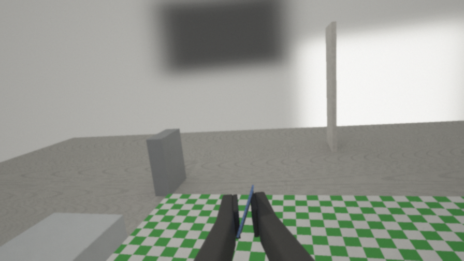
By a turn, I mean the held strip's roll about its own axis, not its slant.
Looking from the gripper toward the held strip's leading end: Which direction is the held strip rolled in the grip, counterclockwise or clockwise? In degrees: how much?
23° clockwise
